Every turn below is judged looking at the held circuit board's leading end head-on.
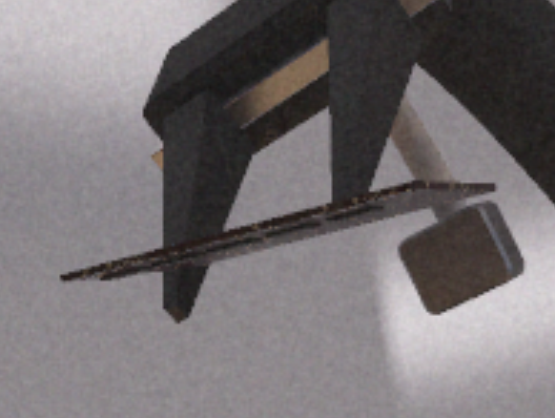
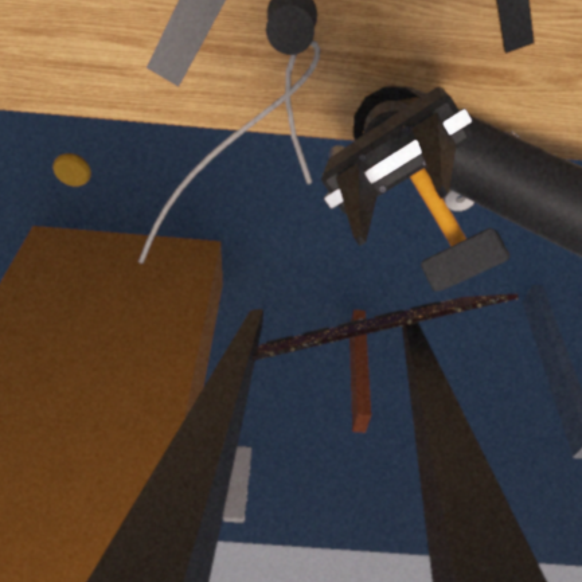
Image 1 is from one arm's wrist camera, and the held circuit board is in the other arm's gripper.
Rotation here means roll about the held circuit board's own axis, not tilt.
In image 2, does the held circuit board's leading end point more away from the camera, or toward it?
Away
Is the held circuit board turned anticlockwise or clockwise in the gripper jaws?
Clockwise
